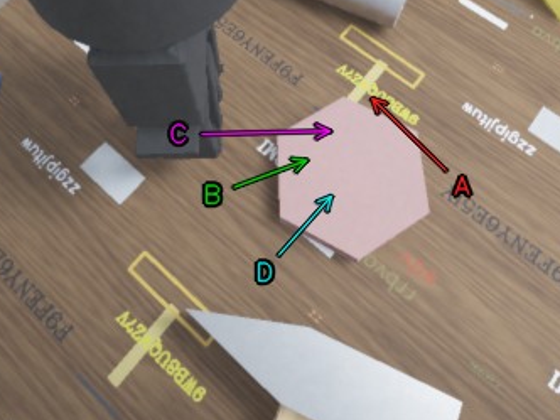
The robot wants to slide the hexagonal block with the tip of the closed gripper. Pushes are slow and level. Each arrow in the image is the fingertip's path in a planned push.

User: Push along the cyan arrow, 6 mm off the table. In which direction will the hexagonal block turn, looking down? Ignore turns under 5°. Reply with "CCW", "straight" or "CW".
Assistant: straight
